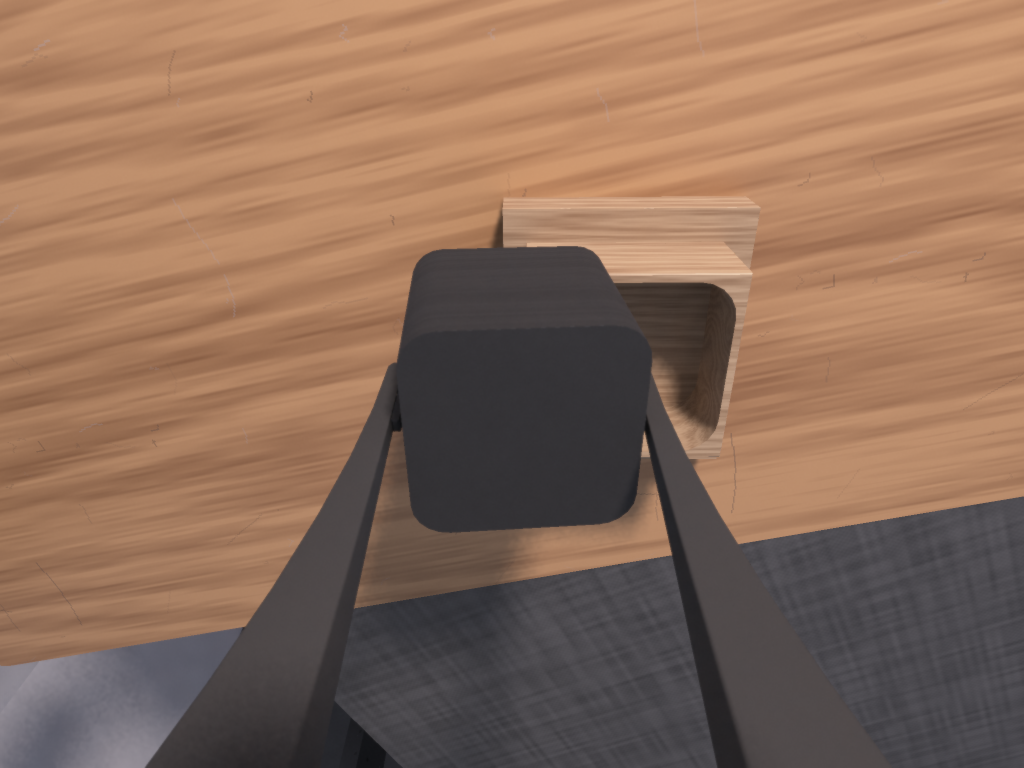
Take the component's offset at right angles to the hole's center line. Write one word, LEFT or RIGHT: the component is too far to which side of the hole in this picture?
LEFT

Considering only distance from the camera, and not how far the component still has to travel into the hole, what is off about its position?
It is too close to the camera

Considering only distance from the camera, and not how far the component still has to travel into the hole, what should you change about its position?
Move it farther from the camera

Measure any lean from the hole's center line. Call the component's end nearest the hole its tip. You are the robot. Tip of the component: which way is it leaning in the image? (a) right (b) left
b

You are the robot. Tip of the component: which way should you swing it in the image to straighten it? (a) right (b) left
a
